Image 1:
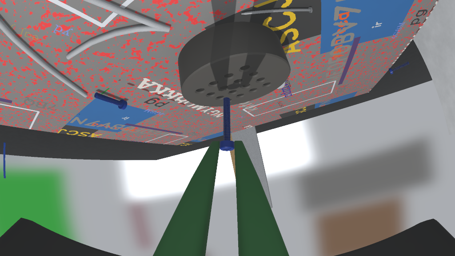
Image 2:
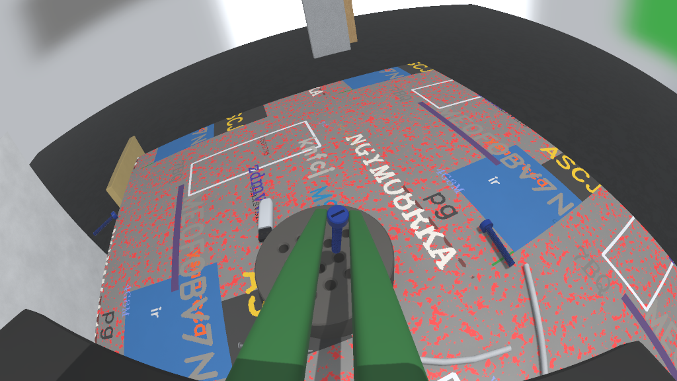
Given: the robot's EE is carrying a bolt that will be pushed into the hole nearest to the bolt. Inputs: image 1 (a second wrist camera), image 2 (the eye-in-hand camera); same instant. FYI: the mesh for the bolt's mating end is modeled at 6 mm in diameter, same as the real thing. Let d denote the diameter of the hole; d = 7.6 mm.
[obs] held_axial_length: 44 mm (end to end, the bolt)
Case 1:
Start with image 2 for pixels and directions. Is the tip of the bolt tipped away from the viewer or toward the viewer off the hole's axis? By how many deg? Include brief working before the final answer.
Tip at [336, 249]
30 mm back along its center line: [337, 227]
If it were straight, that would be at [327, 220]
The difference has a component of 8.1 px toward the viewer
At about 1.36 px/mm, that's 8.1 / 1.36 = 6.0 mm
Its back end leans asin(6.0 / 30) = 12° that way, so its tip points away from the viewer
So: 12° away

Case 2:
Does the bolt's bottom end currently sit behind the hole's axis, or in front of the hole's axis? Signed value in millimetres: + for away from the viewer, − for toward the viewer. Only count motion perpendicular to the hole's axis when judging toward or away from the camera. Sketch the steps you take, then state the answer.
Image 2: tip at [336, 249], hole at [338, 256]
Image 1: tip at [226, 98], hole at [224, 88]
Let g be the gap along the axis, d the offset away from image 2's camera, and s the offset to the right in image 2
s ≈ -0.4 mm
In image 2 it looks 4.9 mm out along the axis: 0.55 g + 0.83 d = 4.9
In image 1 it looks 9.2 mm out along the axis: 0.91 g + 0.4 d + 0.09 s = 9.2
Solving: g = 10.7 mm, d = -1.2 mm
So: -1.2

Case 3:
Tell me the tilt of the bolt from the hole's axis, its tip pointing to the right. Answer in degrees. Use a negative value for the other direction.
-8
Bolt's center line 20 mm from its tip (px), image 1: [226, 120]
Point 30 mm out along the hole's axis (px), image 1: [231, 120]
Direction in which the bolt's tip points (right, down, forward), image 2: [-0.03, 0.59, 0.80]
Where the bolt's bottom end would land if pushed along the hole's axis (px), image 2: [338, 258]
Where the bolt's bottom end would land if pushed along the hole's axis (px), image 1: [224, 87]
